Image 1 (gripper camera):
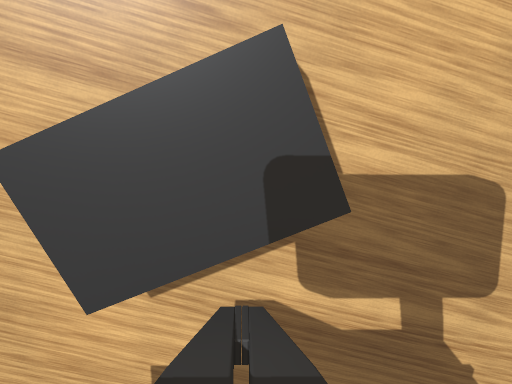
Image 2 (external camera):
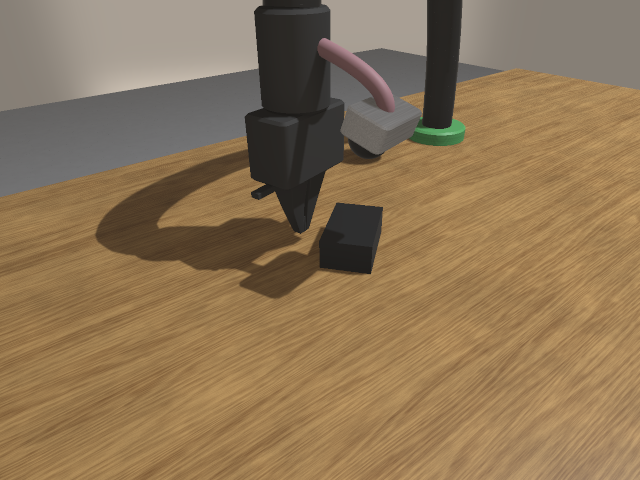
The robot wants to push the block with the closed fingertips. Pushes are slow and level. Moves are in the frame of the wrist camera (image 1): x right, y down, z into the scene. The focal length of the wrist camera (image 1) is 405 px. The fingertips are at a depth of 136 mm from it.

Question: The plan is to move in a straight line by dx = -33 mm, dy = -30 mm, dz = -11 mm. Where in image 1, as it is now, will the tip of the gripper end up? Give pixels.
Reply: (134, 229)

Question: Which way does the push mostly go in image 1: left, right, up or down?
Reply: left

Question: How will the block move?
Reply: It slides, and turns clockwise by about 25° (seen from above).
